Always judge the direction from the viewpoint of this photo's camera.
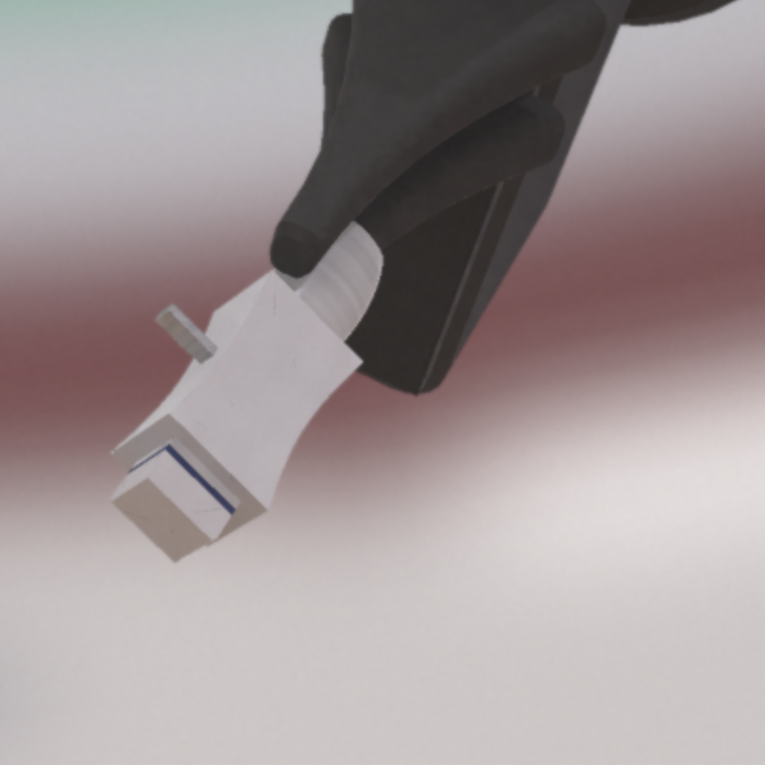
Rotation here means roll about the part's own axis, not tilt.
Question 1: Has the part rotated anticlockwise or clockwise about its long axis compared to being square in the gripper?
Clockwise
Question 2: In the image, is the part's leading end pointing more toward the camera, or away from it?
Toward
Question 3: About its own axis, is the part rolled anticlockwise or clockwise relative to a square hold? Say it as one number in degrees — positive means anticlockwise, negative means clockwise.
-27
